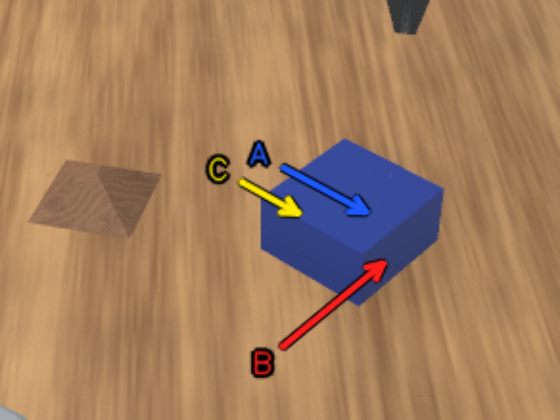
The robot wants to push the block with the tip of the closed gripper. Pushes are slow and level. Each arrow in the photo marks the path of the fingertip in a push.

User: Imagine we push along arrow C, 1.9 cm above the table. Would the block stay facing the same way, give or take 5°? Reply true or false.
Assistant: false
